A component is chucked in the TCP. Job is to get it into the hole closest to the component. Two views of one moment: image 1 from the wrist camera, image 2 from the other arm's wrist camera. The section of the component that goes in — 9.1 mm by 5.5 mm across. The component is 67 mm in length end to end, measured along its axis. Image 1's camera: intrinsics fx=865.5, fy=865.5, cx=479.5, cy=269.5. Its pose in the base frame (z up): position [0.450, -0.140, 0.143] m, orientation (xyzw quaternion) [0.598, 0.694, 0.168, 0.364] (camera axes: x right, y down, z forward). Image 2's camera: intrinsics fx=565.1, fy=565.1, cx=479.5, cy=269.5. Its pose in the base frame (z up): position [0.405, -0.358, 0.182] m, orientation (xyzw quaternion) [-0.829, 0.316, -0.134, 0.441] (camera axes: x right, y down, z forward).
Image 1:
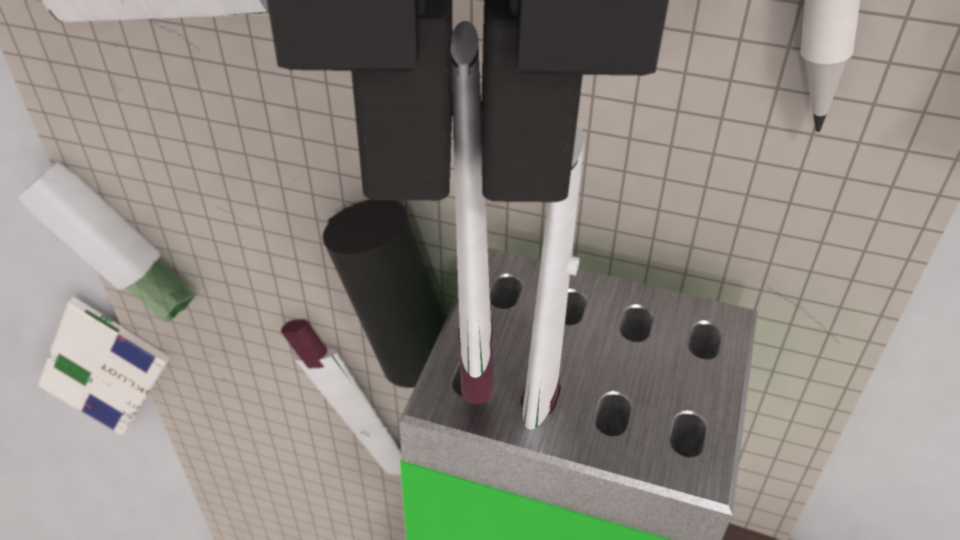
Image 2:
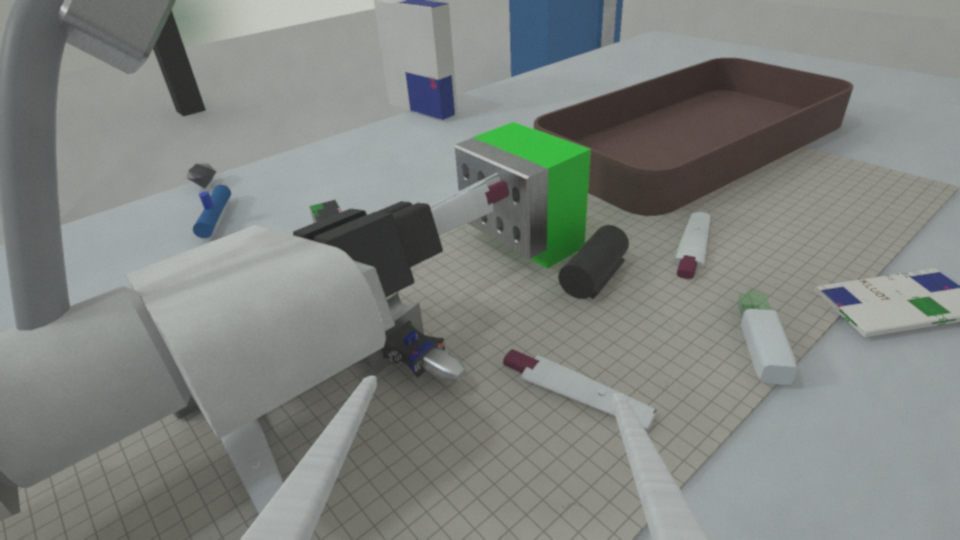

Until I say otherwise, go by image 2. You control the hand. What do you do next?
Swing the component's tail end 2° away from the camera, pivoting on its tip. Turn it 17° clockwise, as seen from its tail end. Shift the component 5.5 mm down in the image. Then slide it straight in.

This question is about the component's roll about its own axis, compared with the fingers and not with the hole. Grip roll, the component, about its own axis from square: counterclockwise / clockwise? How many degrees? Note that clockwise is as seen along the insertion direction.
1° clockwise
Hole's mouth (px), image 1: [470, 375]
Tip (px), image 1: [477, 384]
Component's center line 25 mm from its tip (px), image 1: [473, 284]
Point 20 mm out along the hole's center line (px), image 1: [472, 301]
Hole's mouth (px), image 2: [515, 195]
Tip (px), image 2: [504, 188]
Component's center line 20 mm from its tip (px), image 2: [475, 202]
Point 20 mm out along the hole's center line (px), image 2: [485, 209]
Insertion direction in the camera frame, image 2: [0.76, -0.41, 0.50]
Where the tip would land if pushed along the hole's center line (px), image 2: [511, 185]
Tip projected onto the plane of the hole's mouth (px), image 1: [477, 399]

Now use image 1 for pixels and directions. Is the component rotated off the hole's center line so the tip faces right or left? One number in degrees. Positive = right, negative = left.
+2

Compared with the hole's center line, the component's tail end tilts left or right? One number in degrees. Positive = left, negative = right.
+2
